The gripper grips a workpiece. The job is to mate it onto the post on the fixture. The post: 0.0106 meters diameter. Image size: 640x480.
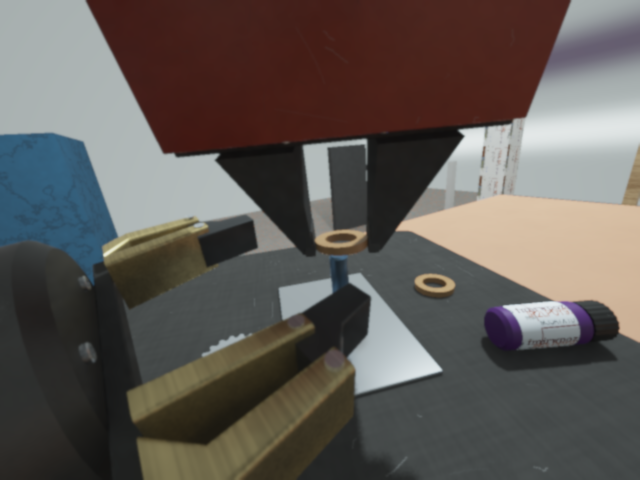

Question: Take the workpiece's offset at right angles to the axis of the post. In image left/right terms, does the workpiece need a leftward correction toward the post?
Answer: Yes
